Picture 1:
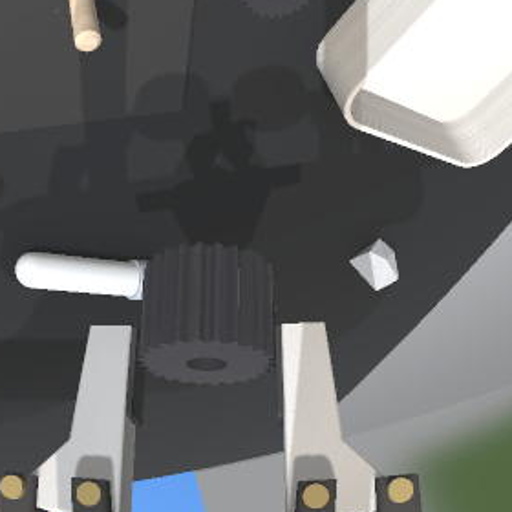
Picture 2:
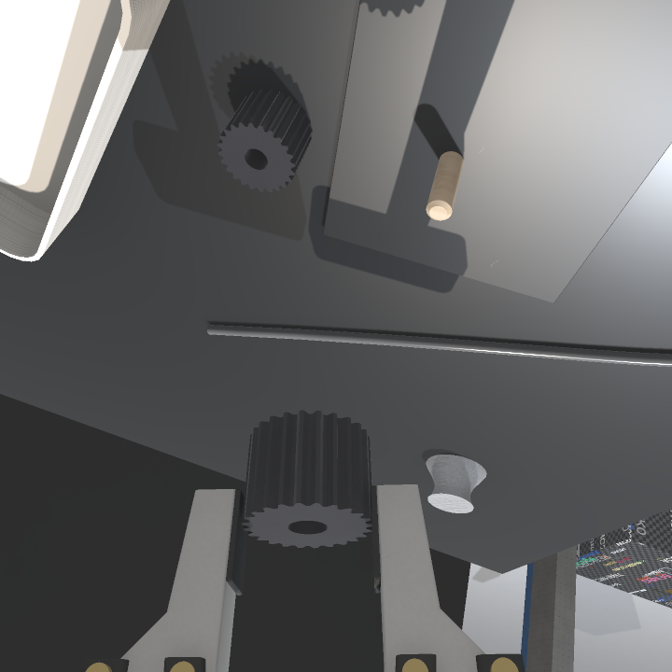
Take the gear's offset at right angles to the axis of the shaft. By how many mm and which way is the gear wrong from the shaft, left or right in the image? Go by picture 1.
16.2 mm right

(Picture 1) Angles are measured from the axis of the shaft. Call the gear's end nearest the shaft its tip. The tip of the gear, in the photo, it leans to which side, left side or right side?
right
